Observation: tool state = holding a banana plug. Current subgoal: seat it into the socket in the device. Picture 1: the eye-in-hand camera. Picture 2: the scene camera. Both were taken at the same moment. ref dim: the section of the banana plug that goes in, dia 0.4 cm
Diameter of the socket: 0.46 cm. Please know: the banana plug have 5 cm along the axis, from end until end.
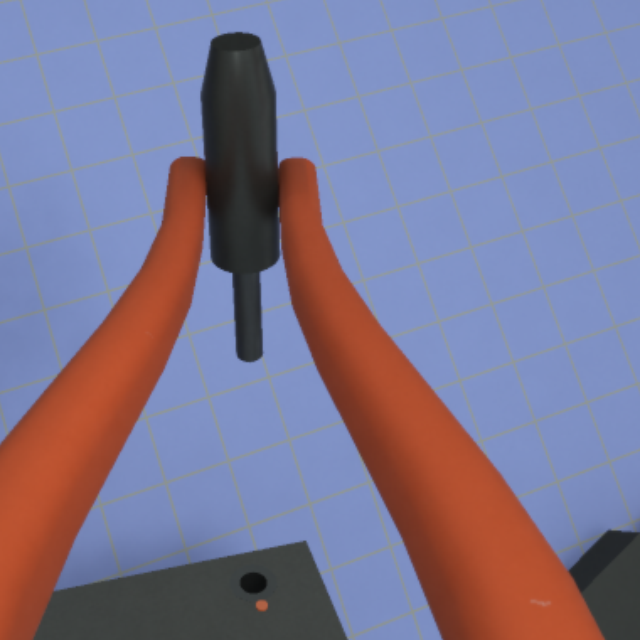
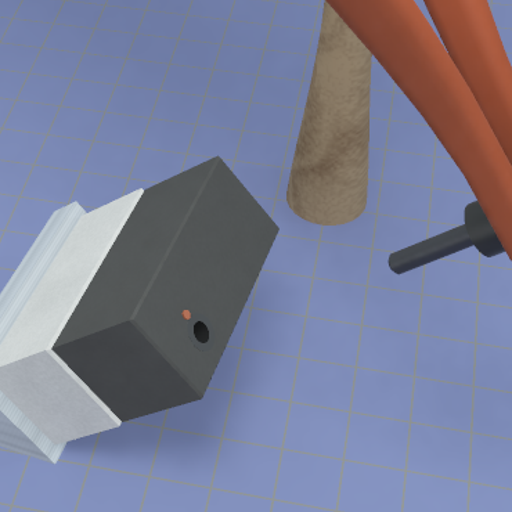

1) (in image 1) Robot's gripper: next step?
Tilt the banana plug's back end 3° right, pivoting on its tip. Move the banana plug 1.1 mm right. Then slide it straight in.
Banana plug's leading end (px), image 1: (249, 356)
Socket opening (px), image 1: (253, 583)
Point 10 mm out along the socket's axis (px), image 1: (254, 539)
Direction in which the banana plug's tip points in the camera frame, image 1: [0.03, 0.87, 0.49]
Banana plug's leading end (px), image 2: (392, 265)
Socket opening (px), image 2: (201, 332)
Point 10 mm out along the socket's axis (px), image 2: (237, 319)
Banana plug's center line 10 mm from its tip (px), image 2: (440, 246)
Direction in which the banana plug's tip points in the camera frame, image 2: [-0.70, 0.34, 0.63]
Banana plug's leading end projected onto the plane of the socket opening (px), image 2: (203, 329)
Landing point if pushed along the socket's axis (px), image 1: (246, 583)
